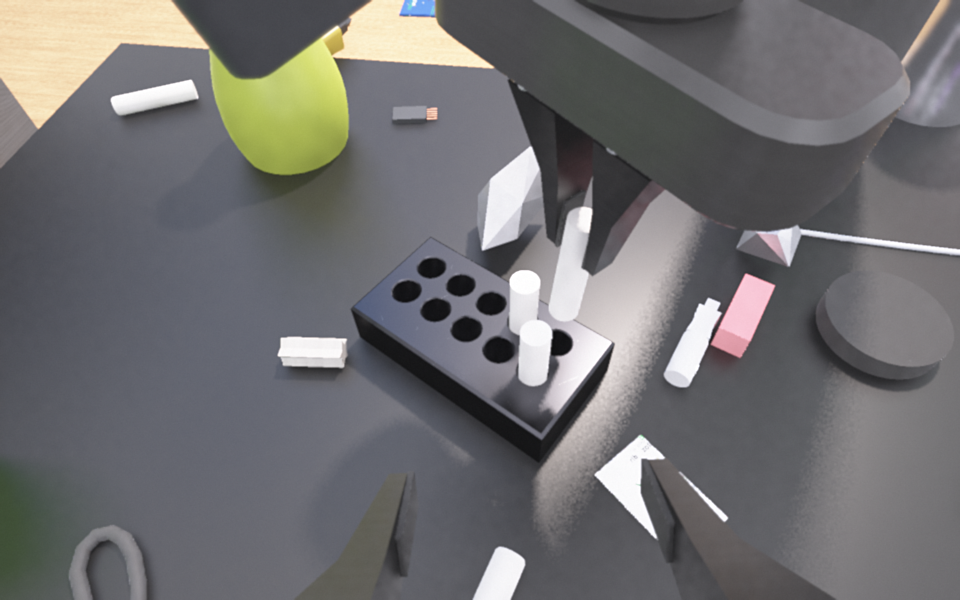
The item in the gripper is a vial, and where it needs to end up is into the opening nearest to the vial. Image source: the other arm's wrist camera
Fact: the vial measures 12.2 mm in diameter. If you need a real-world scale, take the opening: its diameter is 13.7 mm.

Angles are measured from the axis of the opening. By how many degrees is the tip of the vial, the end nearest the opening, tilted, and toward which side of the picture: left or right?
3° to the left
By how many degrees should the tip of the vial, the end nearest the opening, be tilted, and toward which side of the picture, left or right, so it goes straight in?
3° to the right
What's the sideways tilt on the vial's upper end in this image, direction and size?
Right, 3°
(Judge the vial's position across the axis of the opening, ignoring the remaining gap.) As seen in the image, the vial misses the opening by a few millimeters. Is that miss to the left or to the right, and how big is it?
To the right, 0.9 mm
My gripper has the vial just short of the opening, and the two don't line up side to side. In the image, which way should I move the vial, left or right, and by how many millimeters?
Left, 0.9 mm
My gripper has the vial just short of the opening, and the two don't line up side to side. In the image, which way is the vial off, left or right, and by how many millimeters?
Right, 0.9 mm
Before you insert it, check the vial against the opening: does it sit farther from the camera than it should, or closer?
Farther
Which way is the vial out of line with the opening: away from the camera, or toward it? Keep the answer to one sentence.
It is out of line away from the camera.
